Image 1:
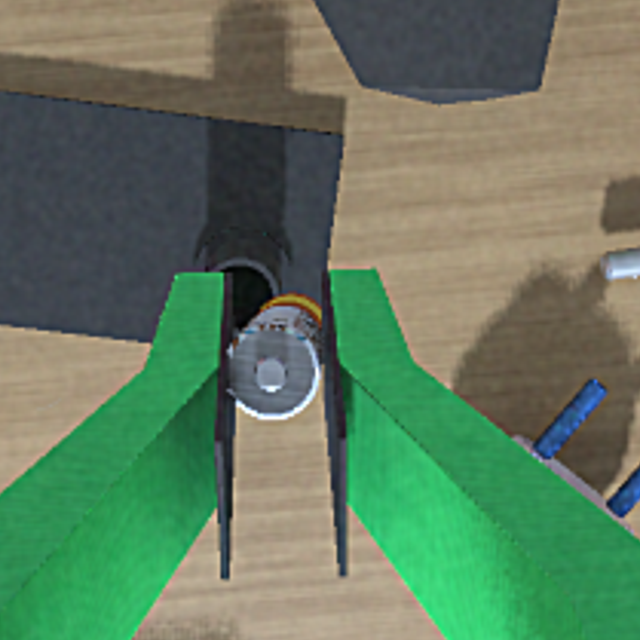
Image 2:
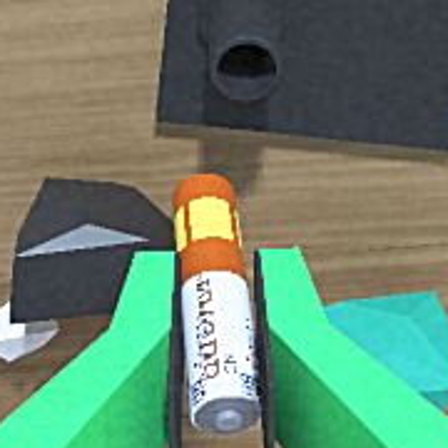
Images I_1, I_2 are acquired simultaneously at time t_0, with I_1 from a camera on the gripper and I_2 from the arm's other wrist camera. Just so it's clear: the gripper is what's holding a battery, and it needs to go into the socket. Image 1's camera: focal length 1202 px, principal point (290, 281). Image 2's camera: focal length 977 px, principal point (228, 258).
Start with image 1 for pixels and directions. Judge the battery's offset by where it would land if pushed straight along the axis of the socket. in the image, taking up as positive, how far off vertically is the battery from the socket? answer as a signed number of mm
+3 mm
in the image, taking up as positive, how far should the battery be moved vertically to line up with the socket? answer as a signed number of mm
-3 mm
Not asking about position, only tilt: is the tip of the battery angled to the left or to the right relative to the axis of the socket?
right
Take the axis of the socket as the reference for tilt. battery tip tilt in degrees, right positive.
4
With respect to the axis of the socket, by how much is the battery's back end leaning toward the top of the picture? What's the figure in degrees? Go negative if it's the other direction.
+7
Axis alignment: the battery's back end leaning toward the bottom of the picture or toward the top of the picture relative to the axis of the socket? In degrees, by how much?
up, 7°
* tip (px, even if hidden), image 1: (292, 328)
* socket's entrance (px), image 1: (239, 297)
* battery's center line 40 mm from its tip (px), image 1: (274, 367)
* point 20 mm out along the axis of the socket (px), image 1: (236, 322)
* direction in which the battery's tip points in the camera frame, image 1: [0.05, -0.07, 1.00]
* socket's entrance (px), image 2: (246, 70)
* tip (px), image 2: (203, 194)
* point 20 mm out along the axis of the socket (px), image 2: (250, 128)
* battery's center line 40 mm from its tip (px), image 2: (224, 392)
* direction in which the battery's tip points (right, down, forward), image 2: [-0.09, -0.75, 0.66]
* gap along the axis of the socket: 36 mm
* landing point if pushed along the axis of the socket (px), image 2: (202, 82)
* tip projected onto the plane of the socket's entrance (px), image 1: (289, 282)
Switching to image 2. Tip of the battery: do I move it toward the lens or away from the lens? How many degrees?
Away from the lens, 7°
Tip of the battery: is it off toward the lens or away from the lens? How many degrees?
Toward the lens, 7°
